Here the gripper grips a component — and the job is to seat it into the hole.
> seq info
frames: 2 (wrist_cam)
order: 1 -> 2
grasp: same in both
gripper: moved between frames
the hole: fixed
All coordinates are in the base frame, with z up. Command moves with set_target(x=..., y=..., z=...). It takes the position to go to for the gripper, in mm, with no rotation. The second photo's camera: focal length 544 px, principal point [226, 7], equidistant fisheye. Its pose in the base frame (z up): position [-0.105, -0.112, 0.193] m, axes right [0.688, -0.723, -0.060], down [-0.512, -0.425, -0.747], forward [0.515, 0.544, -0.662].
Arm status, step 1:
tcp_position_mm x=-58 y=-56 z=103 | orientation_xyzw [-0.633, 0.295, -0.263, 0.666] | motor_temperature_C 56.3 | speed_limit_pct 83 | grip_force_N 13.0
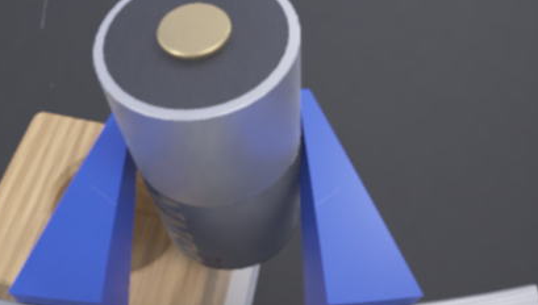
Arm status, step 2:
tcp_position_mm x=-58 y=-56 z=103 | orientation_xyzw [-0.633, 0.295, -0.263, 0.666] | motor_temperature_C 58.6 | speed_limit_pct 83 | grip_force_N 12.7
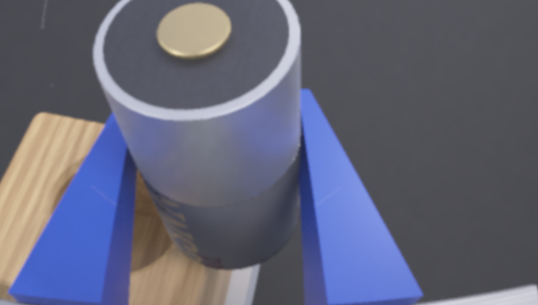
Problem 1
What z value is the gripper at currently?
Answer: 103
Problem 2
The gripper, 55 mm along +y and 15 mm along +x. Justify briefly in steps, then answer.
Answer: Now at x=-58 y=-56 z=103
Move by x=15 y=55 z=0
x: -58 + 15 = -43
y: -56 + 55 = -1
z: 103 + 0 = 103
So: set_target(x=-43, y=-1, z=103)
